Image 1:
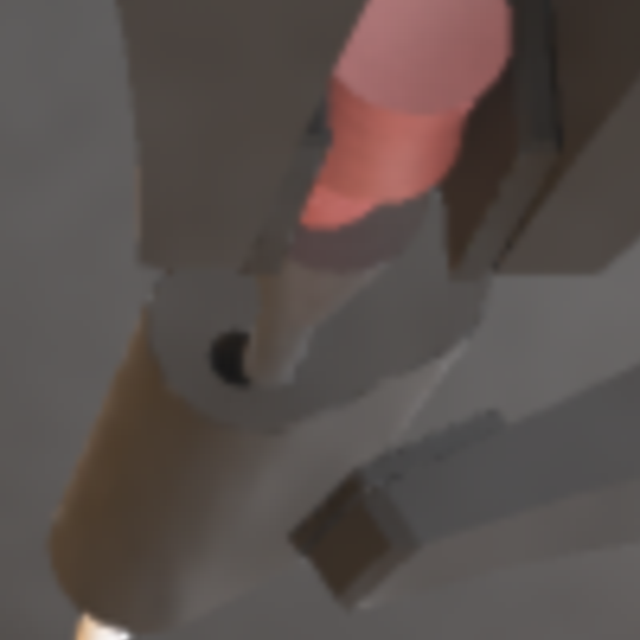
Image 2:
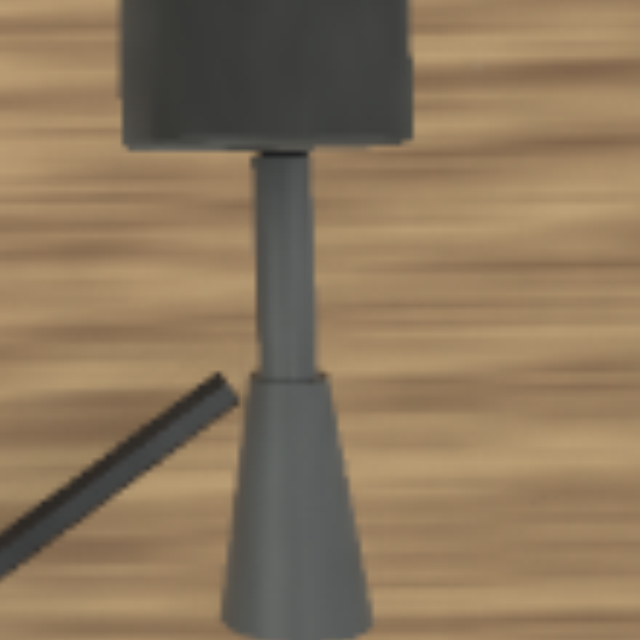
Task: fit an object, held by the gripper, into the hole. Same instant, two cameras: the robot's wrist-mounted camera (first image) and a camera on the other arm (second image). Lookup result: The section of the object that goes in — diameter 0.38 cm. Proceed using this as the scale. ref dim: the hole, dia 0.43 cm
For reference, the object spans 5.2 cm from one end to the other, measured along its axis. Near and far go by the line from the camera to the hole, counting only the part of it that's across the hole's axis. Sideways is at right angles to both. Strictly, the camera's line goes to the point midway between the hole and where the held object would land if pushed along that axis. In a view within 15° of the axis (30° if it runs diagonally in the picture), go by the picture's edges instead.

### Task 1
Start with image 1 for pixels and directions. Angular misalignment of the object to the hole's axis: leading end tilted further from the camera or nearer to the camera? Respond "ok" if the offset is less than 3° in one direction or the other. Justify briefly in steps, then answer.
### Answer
If it were straight, the object would be seen about 28° from end-on
It's seen about 21° from end-on
Its tail end leans 28 - 21 = 7° nearer to the camera, so its leading end points further from the camera
So: further
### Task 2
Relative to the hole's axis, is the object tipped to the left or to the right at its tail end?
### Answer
left
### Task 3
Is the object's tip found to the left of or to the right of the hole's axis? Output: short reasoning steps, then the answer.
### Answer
Leading end at (268,363), hole at (239,358)
Gap along the axis ≈ 0.3 mm
Pushed straight in, it lands at (267,365)
Its miss has a component of 28.0 px to the right
Scale that way ≈ 14.34 px/mm
Offset = 28.0 / 14.34 = 2.0 mm
So: right
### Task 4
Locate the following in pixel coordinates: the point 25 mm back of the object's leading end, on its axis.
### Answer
(326,228)
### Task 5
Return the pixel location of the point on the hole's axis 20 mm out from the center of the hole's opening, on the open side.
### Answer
(309,227)
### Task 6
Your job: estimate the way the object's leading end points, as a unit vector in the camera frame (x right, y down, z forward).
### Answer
[0.01, 0.28, 0.96]
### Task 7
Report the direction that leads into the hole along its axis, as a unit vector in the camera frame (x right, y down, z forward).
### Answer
[-0.09, 0.37, 0.93]
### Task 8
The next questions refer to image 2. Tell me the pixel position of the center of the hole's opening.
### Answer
(255,149)
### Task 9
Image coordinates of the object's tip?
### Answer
(281,154)
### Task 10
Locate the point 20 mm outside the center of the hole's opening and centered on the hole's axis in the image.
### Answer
(263,461)
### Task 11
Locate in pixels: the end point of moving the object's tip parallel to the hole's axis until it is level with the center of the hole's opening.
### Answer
(281,148)
